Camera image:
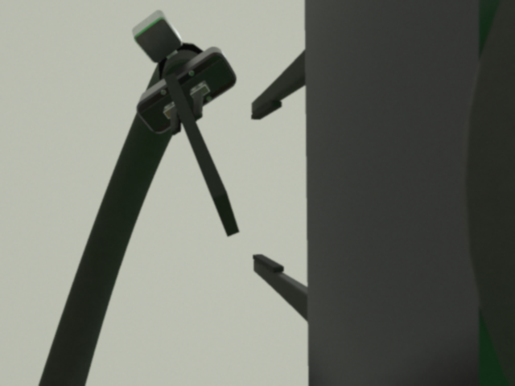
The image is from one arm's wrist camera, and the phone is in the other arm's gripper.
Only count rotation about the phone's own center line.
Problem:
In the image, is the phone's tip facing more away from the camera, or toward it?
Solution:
toward
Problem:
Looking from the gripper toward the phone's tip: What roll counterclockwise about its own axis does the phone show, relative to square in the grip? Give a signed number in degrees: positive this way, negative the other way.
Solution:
18.0
